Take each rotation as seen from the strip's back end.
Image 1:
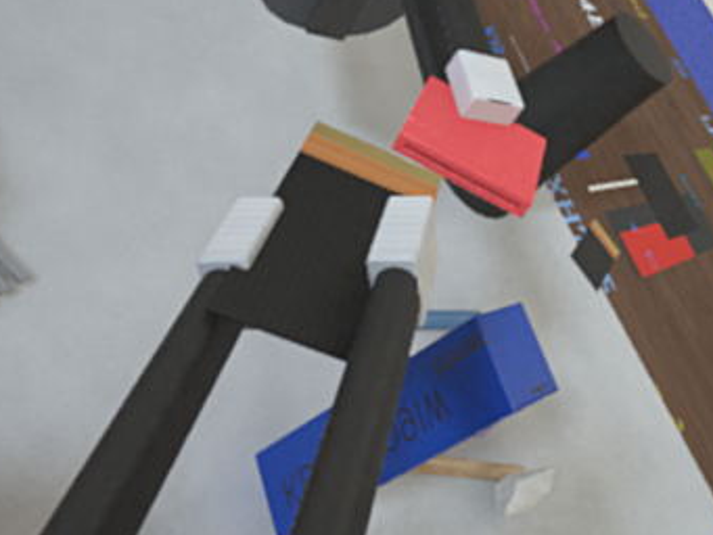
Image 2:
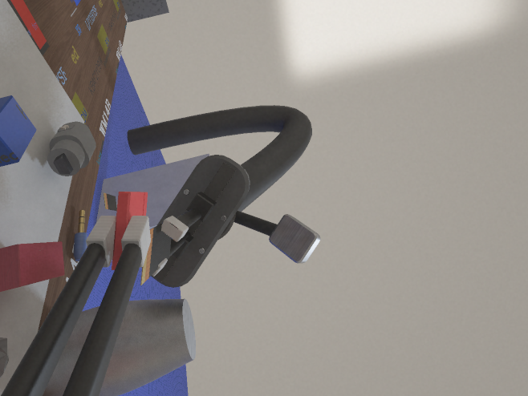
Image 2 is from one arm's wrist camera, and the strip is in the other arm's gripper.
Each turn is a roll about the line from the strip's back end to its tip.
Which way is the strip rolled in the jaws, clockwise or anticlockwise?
clockwise
